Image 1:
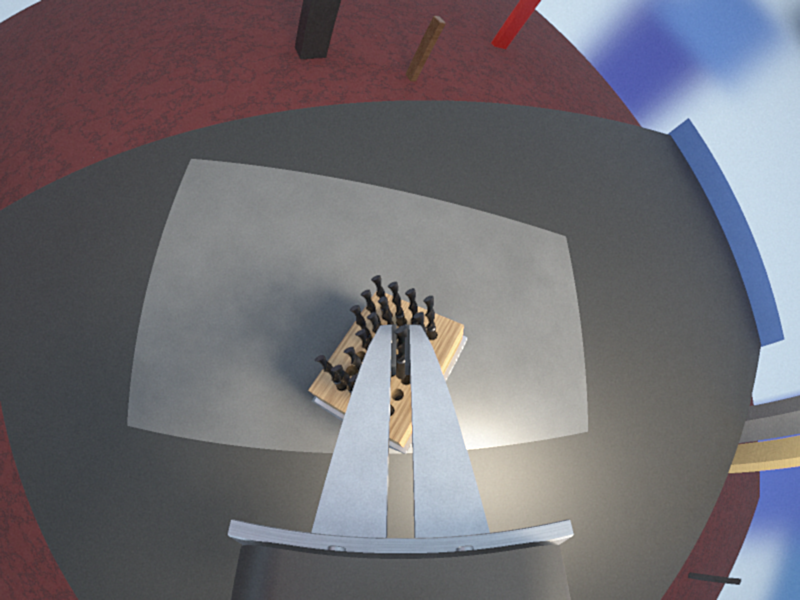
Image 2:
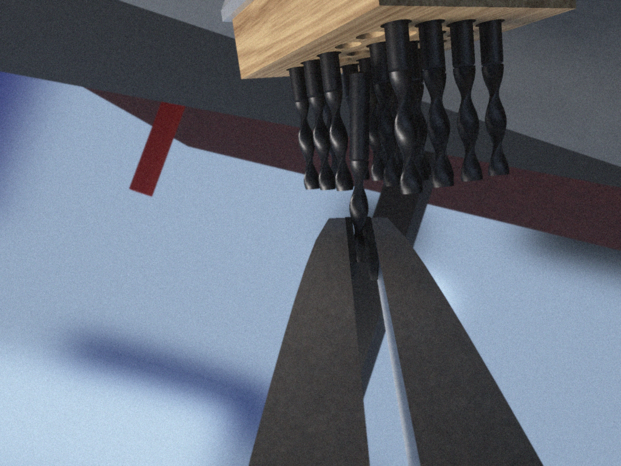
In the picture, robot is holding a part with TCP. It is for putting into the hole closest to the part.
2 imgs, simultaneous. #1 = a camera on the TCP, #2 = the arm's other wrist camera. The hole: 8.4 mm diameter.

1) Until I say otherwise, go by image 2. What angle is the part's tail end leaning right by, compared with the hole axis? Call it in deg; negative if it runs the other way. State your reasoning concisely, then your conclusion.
Leading end at (359, 72)
50 mm back along its center line: (358, 228)
If it were straight, that would be at (376, 227)
The difference has a component of 18.0 px left
At about 3.01 px/mm, that's 18.0 / 3.01 = 6.0 mm
Its tail end leans asin(6.0 / 50) = 7° that way, so its leading end points right
Final answer: -7
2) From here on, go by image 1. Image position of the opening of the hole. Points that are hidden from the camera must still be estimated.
(406, 379)
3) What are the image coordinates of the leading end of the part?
(400, 375)
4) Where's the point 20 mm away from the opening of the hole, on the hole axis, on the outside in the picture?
(403, 368)
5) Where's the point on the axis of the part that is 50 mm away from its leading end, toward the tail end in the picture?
(400, 339)
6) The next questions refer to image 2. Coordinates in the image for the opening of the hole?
(348, 45)
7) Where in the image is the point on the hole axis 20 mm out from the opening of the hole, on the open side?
(355, 110)
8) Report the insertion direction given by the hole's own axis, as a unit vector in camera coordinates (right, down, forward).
[-0.13, -0.97, -0.18]
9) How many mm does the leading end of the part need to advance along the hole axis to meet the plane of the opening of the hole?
8.6 mm
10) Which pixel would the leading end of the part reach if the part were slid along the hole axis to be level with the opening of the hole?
(356, 44)
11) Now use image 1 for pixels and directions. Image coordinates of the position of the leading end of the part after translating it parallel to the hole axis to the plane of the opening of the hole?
(402, 379)
